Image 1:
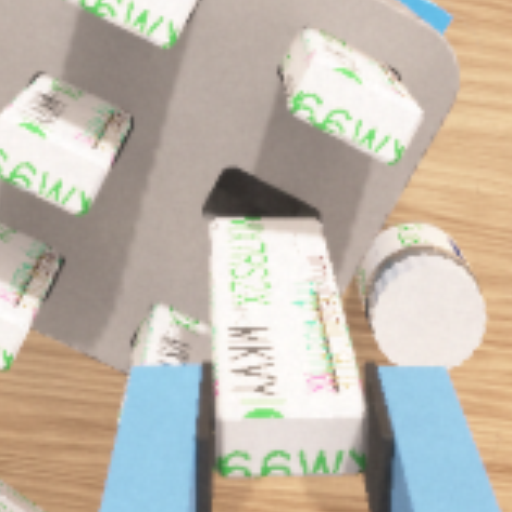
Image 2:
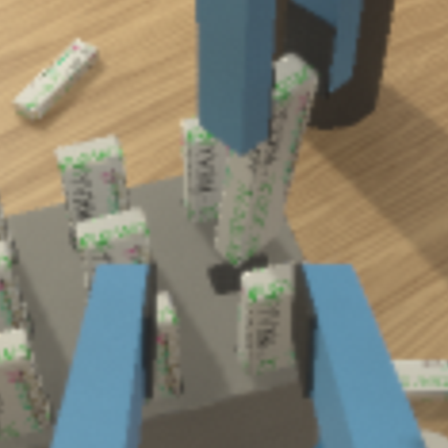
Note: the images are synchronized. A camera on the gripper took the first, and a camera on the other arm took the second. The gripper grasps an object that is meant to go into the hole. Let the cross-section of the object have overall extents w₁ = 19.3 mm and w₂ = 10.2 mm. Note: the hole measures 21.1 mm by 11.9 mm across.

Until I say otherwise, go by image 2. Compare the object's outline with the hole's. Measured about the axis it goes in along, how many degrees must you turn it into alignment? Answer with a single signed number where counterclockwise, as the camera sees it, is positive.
-28 degrees
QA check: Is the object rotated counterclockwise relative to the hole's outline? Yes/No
Yes
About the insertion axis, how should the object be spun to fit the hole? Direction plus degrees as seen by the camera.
CW 28°
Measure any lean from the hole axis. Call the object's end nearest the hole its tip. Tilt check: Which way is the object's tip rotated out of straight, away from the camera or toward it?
The tip is rotated 2° away from the camera.
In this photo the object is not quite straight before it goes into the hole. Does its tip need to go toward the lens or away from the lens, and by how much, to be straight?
Toward the lens, 2°
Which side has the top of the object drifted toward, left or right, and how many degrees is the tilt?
Right, 6°
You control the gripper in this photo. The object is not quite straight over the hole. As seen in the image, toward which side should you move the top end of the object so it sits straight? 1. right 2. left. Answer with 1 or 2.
2
